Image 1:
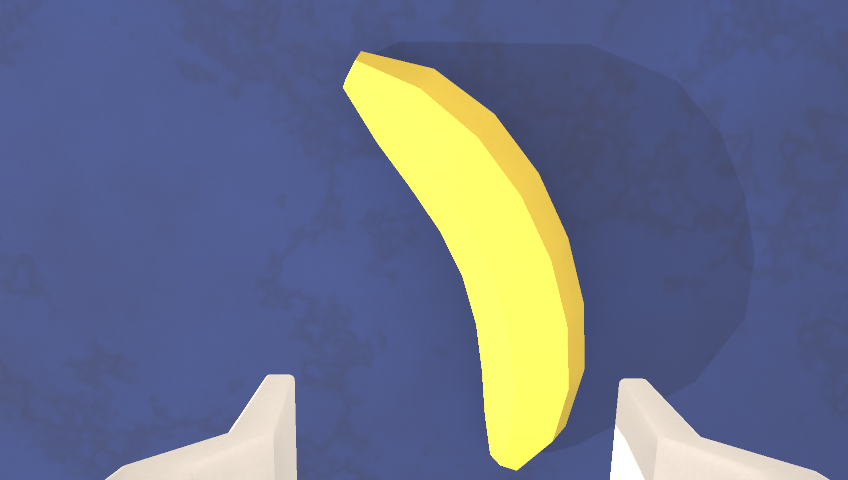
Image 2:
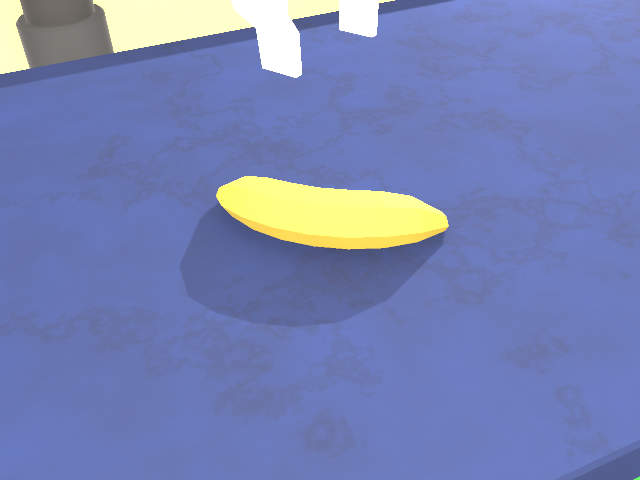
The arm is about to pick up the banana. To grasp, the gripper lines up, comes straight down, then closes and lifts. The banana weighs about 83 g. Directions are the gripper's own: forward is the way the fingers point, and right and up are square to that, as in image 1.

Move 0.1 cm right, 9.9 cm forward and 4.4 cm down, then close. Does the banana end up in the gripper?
No.

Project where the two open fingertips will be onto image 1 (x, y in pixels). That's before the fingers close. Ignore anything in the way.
(347, 405) and (524, 407)
